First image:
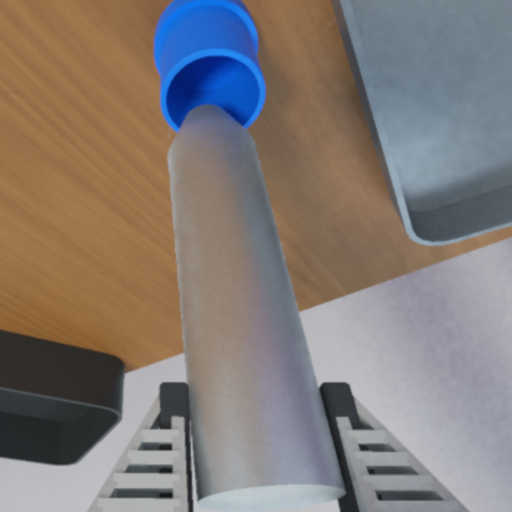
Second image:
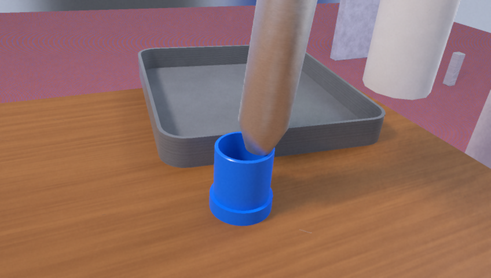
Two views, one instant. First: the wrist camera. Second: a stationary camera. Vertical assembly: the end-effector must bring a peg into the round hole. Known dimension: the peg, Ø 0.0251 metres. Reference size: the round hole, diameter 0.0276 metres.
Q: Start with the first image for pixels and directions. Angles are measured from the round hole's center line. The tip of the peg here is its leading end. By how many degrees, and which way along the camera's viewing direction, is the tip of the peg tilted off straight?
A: 5° toward the camera
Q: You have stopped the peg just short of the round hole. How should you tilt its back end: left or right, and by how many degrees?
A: Left, 2°
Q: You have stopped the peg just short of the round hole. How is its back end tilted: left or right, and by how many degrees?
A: Right, 2°
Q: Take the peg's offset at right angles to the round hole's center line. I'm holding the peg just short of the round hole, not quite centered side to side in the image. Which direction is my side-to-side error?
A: Leftward.
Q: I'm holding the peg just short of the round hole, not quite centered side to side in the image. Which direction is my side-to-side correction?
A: Rightward.
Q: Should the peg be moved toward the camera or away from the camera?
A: toward the camera
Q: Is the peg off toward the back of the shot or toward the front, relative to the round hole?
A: Toward the back
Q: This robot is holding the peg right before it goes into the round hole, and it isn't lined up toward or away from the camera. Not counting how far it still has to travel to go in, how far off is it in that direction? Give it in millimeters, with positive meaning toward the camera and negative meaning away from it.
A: -6.9 mm
